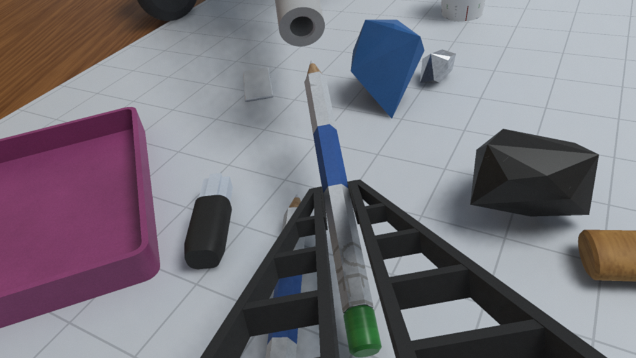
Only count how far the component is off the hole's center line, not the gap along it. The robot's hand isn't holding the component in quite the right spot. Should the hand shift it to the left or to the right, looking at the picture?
It should shift it to the left.
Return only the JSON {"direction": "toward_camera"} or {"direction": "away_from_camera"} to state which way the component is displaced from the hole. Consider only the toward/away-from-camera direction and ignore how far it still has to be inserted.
{"direction": "away_from_camera"}
